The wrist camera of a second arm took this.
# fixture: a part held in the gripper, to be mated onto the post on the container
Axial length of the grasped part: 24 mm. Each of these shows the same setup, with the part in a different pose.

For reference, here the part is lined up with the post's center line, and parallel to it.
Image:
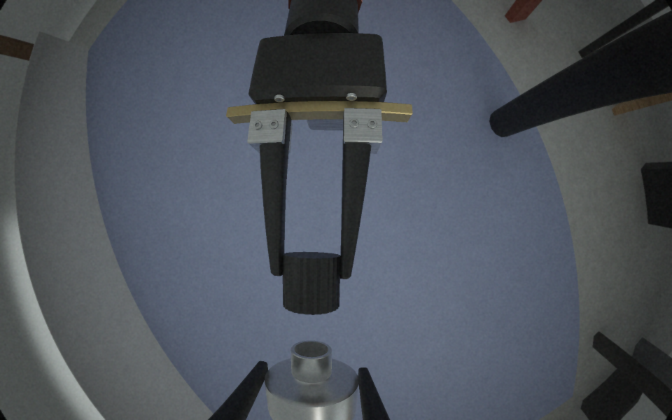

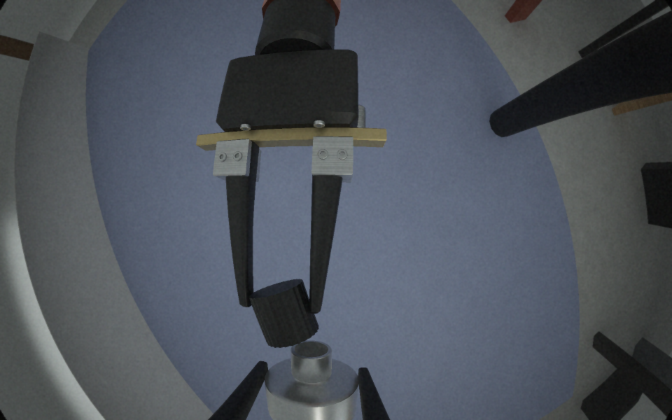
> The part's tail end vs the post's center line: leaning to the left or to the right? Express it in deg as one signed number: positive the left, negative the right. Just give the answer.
+18
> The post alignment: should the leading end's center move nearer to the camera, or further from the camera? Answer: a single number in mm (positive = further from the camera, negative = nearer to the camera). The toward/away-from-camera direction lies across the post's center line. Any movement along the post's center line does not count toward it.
+1.2
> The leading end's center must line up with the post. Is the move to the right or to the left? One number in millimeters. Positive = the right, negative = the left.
+8.9
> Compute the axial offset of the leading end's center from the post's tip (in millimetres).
8.9

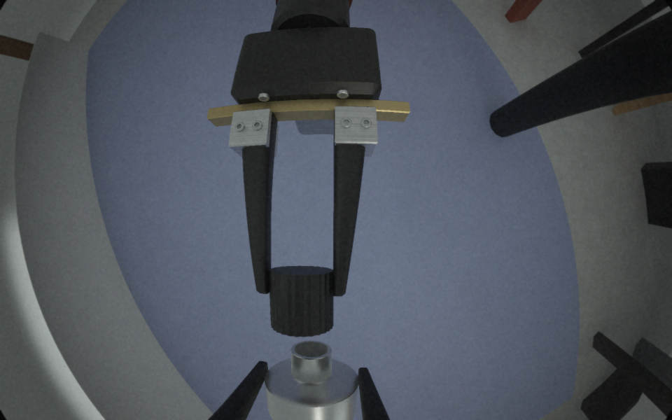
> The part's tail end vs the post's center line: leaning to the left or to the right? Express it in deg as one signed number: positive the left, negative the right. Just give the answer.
+1
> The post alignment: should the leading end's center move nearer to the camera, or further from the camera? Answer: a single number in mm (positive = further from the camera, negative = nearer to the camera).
+12.5
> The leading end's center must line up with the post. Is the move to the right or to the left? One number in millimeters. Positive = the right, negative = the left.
+4.1
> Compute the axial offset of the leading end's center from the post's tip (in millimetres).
18.9

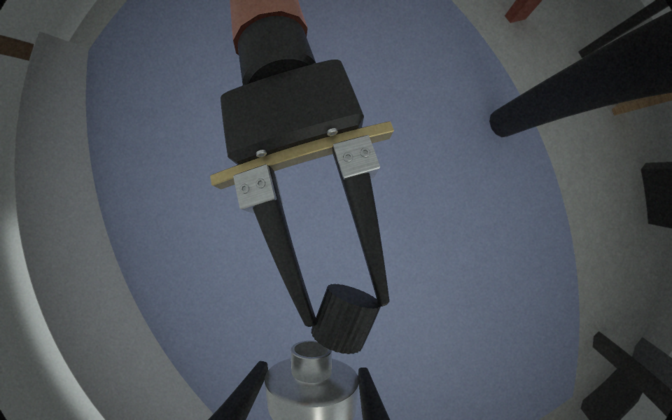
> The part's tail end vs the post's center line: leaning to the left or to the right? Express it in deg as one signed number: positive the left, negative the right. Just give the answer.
-18
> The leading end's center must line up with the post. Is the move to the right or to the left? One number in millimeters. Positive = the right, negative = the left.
-12.6
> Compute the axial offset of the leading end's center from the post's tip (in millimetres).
6.5

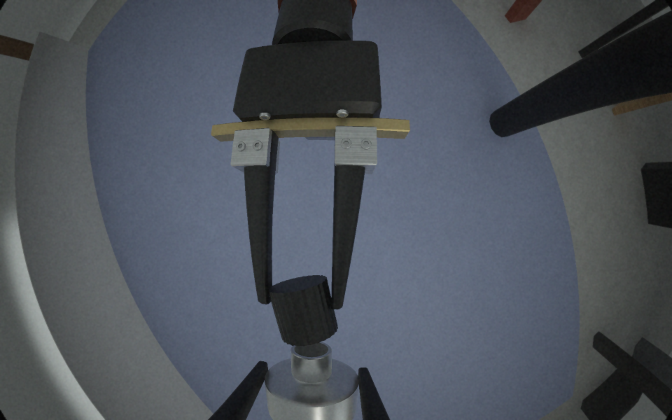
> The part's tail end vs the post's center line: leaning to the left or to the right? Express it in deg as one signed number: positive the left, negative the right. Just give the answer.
+13
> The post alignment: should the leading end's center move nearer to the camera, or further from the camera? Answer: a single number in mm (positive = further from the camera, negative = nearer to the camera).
+5.4
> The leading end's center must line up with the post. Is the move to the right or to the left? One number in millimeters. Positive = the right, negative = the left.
+0.6
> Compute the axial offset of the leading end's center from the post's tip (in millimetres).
12.2

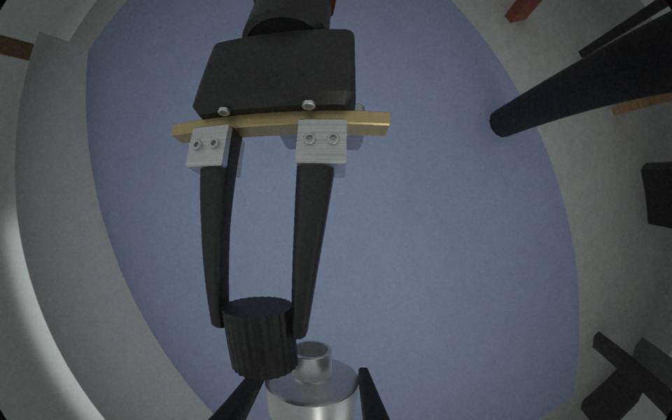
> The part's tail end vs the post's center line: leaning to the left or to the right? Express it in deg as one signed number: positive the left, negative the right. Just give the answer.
+4
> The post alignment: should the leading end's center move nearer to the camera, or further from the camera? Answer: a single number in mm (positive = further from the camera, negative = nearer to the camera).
+24.4
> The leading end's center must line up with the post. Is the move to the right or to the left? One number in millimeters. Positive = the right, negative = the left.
+20.6
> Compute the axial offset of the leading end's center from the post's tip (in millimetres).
7.1

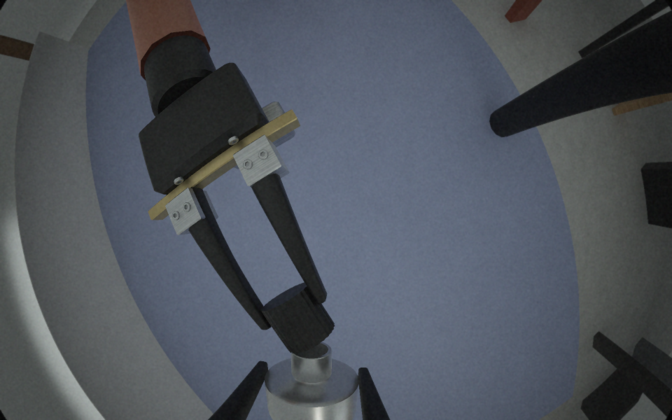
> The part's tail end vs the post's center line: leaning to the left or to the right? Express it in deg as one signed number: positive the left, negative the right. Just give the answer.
+31
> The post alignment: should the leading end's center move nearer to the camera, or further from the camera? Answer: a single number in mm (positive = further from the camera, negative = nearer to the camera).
-0.3
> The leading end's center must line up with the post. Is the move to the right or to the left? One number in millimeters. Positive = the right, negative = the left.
0.0
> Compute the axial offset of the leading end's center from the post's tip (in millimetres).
7.0

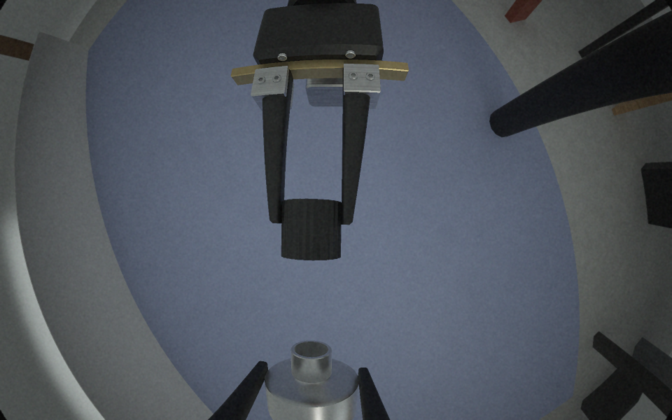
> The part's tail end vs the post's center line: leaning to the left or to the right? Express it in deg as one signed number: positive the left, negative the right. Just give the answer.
0
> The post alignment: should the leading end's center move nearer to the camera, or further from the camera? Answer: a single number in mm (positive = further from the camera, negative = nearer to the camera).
+3.1
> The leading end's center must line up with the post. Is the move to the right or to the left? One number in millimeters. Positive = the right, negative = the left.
+0.3
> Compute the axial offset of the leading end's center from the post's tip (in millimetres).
47.8
